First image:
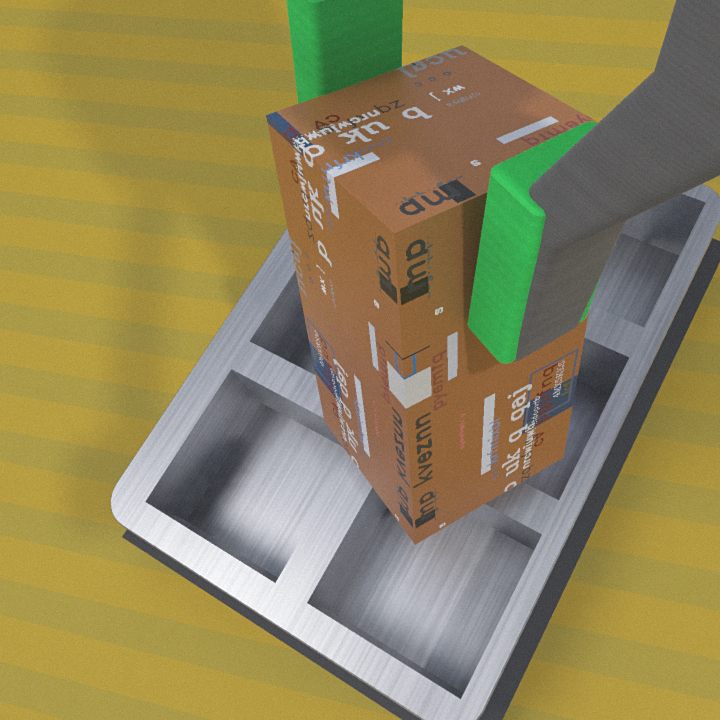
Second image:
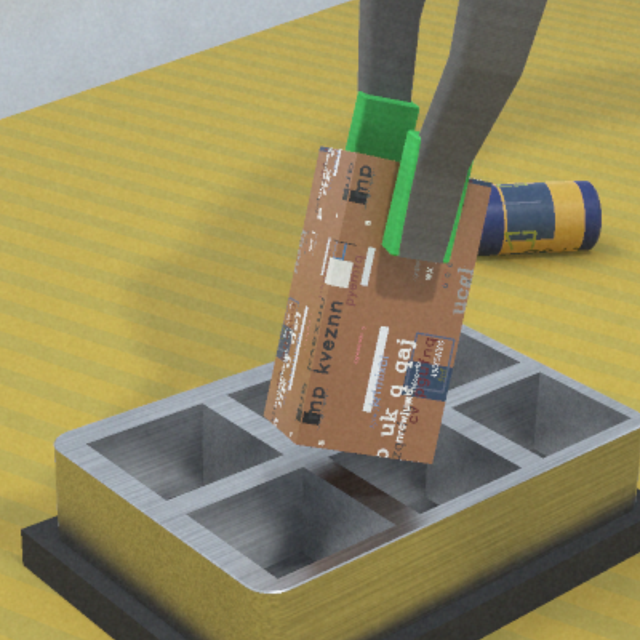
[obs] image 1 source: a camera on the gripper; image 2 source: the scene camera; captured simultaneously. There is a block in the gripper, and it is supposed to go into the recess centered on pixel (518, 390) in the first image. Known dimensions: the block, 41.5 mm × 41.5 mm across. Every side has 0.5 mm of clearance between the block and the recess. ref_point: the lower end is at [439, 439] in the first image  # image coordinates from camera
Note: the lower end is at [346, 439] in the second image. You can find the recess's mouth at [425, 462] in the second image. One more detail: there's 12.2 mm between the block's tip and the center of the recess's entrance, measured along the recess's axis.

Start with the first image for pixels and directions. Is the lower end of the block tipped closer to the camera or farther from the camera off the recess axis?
closer
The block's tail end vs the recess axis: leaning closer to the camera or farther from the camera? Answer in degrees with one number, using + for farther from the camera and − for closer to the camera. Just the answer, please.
22
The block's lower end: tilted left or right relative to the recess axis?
left
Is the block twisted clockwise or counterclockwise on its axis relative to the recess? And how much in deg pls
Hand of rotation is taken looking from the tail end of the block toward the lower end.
26° clockwise
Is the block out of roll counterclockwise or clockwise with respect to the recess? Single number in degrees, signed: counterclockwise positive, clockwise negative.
-26
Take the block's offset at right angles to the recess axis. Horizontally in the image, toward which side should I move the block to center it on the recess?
The right.
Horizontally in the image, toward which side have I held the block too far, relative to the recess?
The left.
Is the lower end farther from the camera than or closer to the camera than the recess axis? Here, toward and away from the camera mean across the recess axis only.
closer
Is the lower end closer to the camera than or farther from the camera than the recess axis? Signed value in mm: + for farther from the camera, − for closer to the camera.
-16.3
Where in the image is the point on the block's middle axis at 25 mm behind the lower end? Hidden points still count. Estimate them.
[438, 369]
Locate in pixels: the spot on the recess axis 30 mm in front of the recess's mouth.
[523, 347]
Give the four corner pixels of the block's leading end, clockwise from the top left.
[324, 421], [459, 353], [563, 457], [415, 545]
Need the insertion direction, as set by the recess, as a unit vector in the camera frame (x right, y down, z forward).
[0.14, 0.37, 0.92]
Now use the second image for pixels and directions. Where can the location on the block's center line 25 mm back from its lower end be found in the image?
[363, 358]
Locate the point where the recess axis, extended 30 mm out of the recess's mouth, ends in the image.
[430, 376]
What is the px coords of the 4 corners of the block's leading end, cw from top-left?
[263, 415], [390, 434], [432, 464], [295, 444]
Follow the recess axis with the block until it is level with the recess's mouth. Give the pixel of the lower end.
[344, 474]
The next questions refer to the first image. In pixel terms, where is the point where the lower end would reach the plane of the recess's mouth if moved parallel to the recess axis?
[442, 451]
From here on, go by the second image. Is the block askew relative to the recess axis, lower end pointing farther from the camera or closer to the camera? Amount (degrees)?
20° closer
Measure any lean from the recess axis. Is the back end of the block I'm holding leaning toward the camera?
No.
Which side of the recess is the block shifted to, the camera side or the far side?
The camera side, 8.7 mm.
